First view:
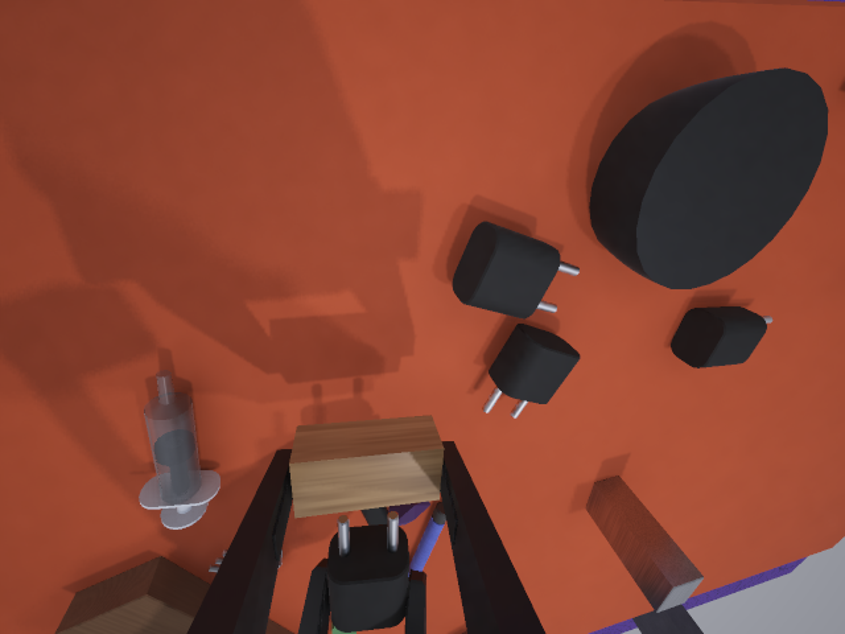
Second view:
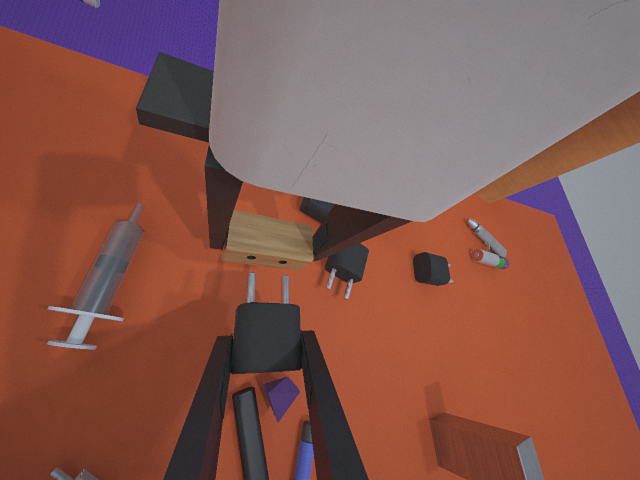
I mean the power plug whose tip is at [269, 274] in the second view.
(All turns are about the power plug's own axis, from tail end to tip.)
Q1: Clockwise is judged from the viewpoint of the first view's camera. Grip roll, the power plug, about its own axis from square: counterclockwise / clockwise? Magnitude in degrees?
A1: Counterclockwise, 14 degrees
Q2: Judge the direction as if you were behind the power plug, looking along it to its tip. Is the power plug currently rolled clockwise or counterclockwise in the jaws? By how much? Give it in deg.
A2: Clockwise, 14 degrees
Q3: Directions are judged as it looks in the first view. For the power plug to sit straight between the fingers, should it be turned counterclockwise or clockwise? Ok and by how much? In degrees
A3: Clockwise, 14 degrees
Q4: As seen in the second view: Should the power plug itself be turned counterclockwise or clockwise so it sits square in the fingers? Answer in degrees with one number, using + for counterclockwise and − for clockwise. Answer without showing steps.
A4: 14
